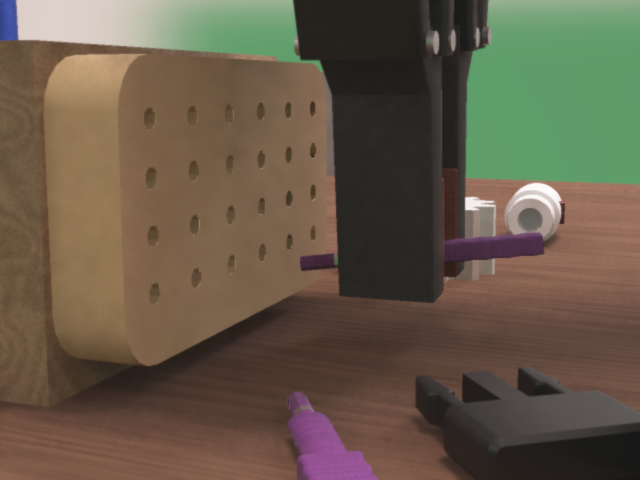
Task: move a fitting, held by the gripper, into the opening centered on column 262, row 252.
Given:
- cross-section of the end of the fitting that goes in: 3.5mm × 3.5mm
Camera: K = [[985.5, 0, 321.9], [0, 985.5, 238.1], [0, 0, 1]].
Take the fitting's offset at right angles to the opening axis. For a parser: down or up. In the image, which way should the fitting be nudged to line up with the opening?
up
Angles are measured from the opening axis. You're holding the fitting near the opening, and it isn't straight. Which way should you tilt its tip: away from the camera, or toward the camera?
away
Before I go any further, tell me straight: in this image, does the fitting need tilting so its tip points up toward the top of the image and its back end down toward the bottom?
Yes
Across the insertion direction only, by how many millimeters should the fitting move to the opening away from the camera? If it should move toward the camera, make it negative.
-4.6 mm
